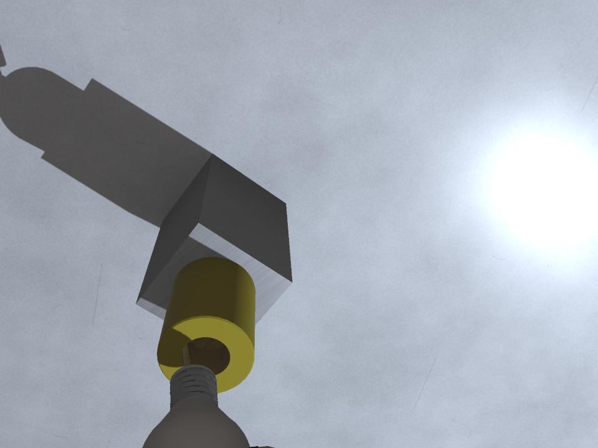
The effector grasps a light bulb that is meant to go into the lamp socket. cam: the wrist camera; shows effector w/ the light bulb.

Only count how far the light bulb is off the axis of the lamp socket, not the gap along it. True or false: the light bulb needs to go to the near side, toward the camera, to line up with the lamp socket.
True
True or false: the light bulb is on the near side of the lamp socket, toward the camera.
False
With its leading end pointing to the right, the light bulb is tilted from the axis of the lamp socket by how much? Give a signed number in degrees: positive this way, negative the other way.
-7
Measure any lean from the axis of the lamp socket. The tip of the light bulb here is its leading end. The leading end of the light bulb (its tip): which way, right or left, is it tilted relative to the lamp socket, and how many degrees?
Left, 7°
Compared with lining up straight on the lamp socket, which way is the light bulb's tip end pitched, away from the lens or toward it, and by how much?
Toward the lens, 4°
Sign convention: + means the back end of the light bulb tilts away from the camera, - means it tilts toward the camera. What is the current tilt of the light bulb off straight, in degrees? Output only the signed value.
+4
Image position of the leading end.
(193, 380)
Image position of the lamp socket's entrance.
(205, 357)
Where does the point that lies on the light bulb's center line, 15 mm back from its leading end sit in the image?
(194, 425)
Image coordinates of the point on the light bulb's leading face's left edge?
(170, 379)
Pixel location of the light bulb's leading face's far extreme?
(191, 396)
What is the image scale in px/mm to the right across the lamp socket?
3.8
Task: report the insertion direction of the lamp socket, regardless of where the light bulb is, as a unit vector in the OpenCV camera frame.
[-0.05, -0.43, 0.90]
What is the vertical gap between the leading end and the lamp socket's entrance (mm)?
8.2
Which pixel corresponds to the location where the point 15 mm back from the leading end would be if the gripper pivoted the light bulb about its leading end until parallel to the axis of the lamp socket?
(187, 421)
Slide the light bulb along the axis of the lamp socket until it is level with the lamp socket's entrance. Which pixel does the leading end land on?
(196, 360)
